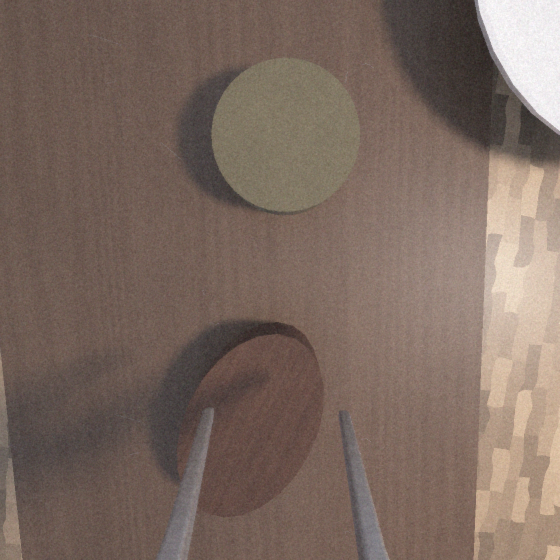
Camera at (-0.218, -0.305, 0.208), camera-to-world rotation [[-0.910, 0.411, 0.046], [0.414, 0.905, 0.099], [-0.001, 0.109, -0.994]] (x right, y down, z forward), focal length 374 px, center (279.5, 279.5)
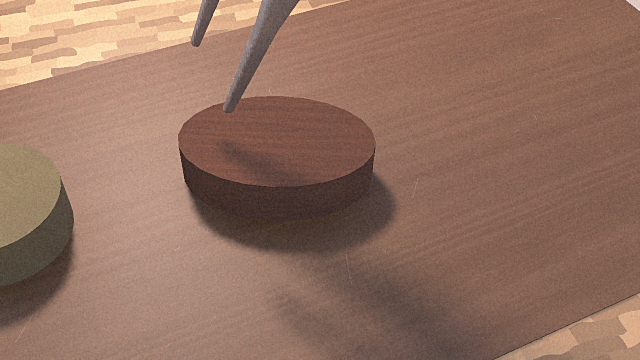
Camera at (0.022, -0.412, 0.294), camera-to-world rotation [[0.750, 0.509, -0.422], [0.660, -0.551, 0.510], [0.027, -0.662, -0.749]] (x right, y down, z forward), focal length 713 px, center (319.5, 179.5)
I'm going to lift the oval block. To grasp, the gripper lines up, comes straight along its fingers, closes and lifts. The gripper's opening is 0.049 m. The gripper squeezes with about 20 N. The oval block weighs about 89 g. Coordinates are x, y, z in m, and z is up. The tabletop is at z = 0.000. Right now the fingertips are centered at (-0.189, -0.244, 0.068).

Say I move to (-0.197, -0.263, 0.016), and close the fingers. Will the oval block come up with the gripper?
No.

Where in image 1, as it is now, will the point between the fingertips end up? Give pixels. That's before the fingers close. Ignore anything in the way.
(277, 329)

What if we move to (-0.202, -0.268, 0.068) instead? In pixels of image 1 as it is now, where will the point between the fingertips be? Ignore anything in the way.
(283, 344)

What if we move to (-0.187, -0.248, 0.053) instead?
(269, 390)
